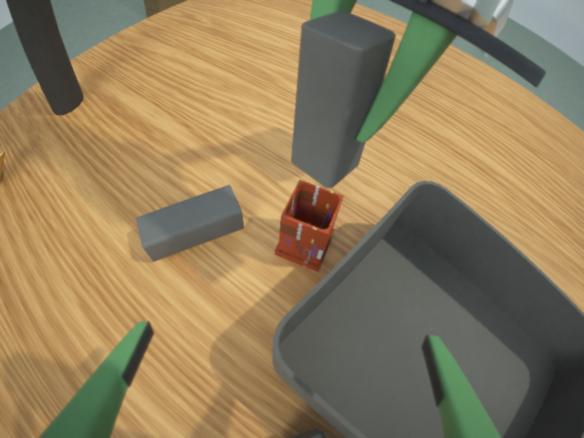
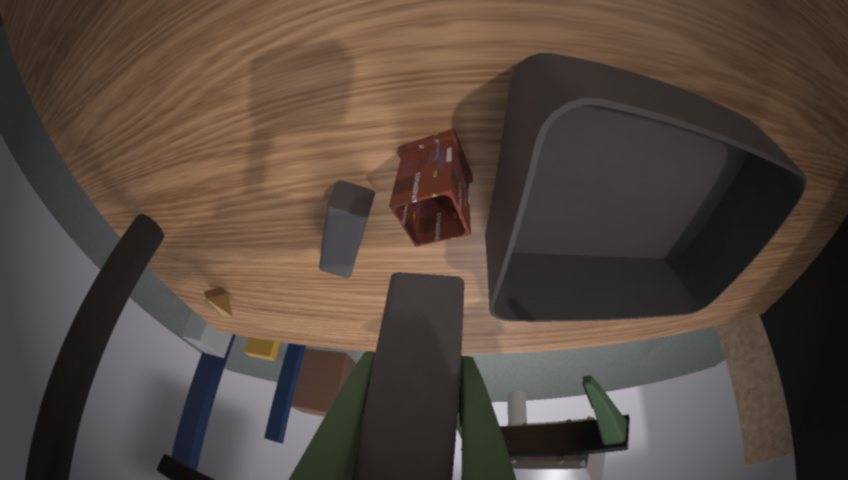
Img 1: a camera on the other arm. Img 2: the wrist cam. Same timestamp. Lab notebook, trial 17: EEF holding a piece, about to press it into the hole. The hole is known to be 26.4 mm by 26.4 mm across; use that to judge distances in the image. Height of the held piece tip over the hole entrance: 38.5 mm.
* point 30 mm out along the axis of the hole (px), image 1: [320, 172]
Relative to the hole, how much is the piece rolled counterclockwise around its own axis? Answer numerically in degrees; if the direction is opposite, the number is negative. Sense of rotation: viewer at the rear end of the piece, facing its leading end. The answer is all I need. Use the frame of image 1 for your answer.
-21
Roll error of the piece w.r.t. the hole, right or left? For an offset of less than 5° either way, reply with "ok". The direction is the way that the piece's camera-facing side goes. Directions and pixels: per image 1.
left
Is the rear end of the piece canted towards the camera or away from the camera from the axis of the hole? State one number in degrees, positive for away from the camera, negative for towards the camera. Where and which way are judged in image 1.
1
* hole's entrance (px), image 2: [431, 221]
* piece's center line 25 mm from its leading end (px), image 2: [420, 356]
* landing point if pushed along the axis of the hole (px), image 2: [433, 220]
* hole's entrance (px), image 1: [313, 205]
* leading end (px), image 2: [427, 293]
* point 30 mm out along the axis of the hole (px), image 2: [426, 275]
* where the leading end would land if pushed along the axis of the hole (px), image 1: [315, 205]
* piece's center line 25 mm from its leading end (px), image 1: [332, 123]
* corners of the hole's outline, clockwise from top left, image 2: [392, 208], [449, 193], [467, 234], [416, 245]
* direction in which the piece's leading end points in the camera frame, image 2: [0.10, -0.73, 0.67]
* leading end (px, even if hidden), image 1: [325, 162]
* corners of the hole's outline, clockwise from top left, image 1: [300, 181], [341, 196], [327, 231], [283, 214]
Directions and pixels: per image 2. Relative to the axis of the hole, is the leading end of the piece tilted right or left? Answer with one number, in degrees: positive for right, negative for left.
2
